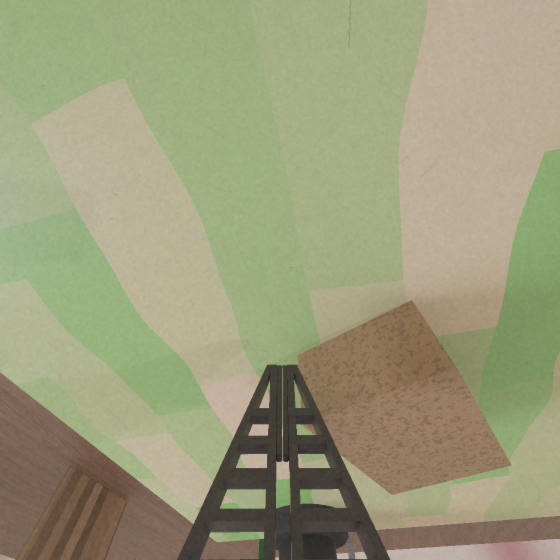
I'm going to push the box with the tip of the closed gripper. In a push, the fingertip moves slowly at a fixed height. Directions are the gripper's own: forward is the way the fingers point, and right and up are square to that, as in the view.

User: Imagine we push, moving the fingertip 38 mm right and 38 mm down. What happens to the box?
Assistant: It slides, and turns counterclockwise by about 5° (seen from above).

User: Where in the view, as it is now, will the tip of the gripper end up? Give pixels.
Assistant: (355, 415)
